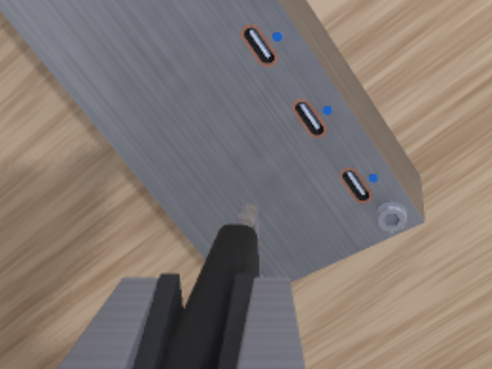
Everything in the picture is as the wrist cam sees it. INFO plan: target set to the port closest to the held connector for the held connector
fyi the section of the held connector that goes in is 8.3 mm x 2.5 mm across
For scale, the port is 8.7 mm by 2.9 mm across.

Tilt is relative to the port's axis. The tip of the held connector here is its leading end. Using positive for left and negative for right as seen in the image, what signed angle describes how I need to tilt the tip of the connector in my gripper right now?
7.1°
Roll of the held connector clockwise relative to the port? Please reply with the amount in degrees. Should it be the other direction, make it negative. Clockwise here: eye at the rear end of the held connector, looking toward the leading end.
29.6
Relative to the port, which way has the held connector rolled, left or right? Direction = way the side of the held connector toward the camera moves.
right
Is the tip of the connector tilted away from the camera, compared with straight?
Yes
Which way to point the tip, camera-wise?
Toward the camera.
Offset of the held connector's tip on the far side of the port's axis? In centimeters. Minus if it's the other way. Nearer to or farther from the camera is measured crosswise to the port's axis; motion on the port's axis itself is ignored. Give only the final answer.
0.22
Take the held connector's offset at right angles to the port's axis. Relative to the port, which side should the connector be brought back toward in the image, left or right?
Left
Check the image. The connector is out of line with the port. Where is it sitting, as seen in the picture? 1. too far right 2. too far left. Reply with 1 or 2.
1
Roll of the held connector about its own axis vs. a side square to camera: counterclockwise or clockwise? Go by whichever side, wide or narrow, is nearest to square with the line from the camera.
counterclockwise
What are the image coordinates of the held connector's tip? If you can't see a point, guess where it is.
[251, 225]
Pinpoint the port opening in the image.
[259, 45]
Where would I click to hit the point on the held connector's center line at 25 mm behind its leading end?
[205, 340]
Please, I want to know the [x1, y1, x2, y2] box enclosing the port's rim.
[243, 27, 274, 63]
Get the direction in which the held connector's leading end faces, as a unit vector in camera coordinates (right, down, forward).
[0.11, -0.42, 0.90]
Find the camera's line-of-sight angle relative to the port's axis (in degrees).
26.9 degrees
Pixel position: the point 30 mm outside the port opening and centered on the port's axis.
[241, 124]
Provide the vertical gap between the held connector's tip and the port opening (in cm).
5.39 cm
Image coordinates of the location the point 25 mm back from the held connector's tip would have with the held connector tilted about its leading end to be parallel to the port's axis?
[229, 349]
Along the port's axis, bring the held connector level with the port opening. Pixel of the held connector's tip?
[280, 60]
